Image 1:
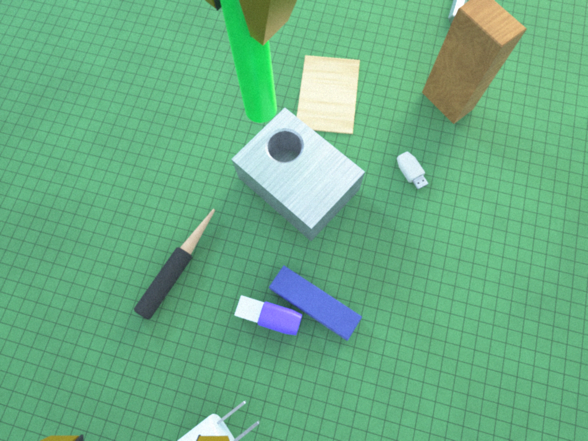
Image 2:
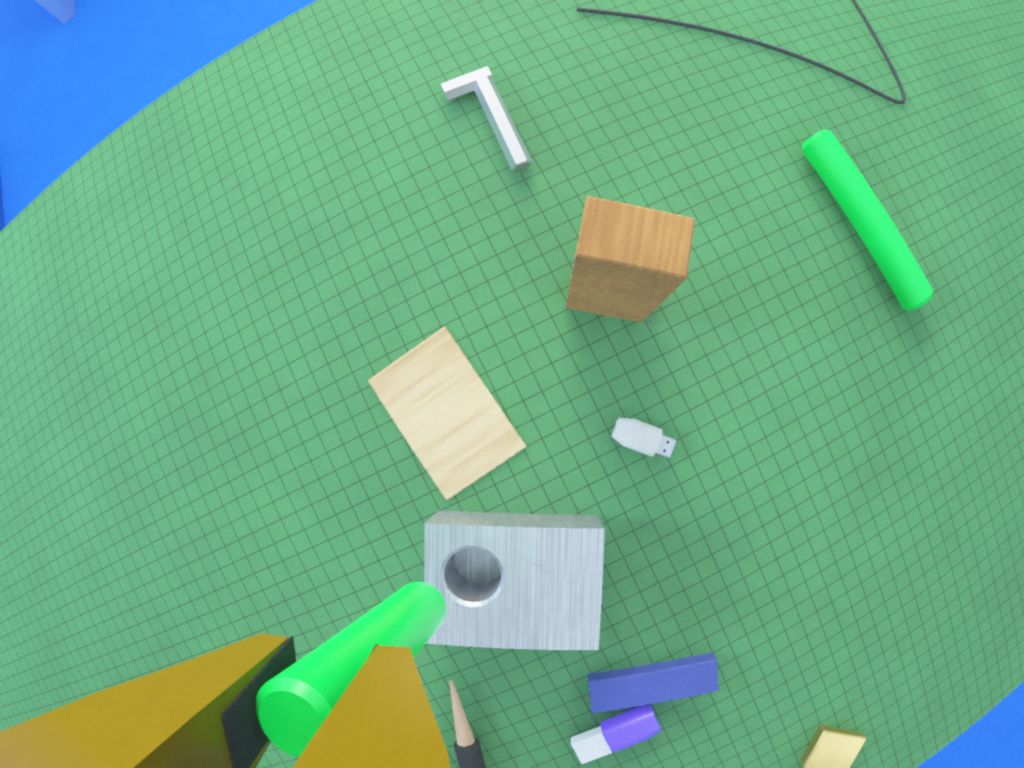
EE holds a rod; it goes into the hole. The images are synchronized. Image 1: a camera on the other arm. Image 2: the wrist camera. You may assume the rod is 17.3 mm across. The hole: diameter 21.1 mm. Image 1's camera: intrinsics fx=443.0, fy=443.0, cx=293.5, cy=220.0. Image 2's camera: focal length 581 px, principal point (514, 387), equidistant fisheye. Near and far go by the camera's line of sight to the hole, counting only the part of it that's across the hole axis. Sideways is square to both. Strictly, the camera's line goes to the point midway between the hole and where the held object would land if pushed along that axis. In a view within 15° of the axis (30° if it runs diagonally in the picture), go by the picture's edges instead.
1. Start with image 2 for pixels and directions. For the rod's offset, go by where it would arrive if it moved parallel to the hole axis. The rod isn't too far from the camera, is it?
Yes, it is.
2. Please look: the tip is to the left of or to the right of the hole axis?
Left
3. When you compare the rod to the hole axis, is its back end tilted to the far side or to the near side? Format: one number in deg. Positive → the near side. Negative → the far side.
1
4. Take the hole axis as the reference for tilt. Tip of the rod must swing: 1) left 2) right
1
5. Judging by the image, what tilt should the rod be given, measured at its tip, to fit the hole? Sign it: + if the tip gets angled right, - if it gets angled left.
-5°
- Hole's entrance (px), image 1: (284, 145)
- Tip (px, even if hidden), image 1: (261, 111)
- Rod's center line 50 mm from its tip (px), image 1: (249, 44)
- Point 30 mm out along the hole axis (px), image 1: (281, 120)
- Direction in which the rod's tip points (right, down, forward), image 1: [0.04, 0.38, 0.92]
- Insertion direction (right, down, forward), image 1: [0.03, 0.29, 0.96]
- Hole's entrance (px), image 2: (472, 576)
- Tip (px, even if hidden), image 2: (421, 606)
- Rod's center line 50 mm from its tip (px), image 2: (367, 656)
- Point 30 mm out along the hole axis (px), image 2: (460, 601)
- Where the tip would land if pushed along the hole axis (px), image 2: (437, 582)
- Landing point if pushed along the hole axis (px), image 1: (266, 136)
